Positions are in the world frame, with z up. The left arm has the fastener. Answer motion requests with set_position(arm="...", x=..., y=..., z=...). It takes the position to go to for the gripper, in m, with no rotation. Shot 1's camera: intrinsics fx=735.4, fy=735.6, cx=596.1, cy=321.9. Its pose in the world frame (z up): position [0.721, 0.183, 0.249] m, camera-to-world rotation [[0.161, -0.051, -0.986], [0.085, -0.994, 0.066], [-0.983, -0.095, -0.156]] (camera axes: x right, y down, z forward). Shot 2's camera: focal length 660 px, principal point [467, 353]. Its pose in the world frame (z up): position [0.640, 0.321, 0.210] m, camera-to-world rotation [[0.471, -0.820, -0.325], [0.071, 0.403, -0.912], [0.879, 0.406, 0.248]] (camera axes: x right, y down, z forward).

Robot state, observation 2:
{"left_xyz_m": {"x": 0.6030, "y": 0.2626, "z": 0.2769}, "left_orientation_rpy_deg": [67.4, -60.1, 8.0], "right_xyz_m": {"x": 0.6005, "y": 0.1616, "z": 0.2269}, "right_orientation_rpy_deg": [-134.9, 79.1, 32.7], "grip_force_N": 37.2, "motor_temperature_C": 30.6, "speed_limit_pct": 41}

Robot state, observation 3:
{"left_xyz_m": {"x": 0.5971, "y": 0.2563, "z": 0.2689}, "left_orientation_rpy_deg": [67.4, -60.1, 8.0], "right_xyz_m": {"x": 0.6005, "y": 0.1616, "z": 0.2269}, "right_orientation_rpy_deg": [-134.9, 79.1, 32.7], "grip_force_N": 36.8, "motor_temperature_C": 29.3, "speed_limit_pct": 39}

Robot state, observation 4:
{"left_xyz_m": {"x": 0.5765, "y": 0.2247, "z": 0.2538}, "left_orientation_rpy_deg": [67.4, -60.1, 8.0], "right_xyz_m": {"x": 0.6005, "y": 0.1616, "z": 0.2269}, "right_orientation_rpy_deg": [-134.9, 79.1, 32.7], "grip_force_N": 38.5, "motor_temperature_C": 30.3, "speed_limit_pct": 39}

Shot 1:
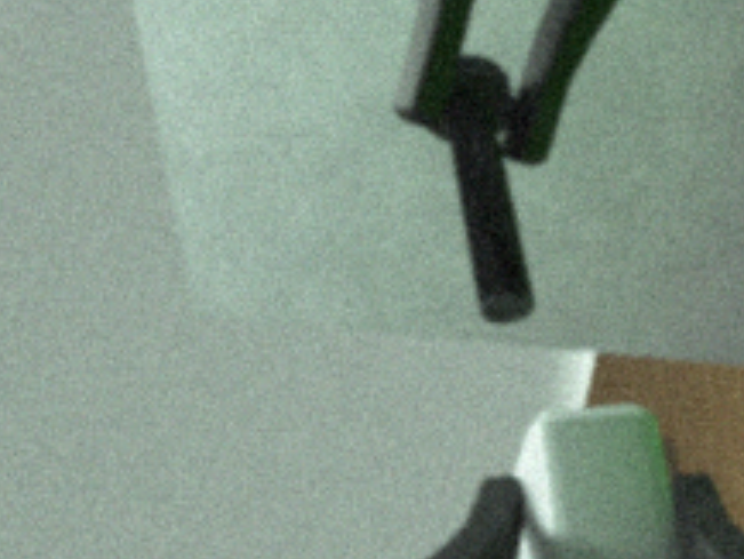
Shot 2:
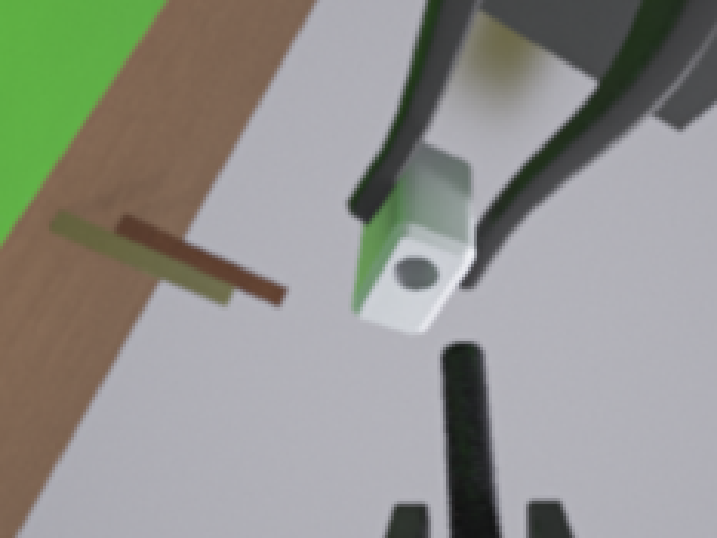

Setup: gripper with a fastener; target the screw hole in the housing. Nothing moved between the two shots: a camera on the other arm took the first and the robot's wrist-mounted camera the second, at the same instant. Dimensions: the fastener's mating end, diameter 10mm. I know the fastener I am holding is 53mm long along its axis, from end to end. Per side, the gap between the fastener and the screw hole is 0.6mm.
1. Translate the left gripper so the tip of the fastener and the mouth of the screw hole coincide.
set_position(arm="left", x=0.5827, y=0.2061, z=0.2395)
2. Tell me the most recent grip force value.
38.5 N
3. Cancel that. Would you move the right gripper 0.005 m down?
set_position(arm="right", x=0.6005, y=0.1616, z=0.2219)
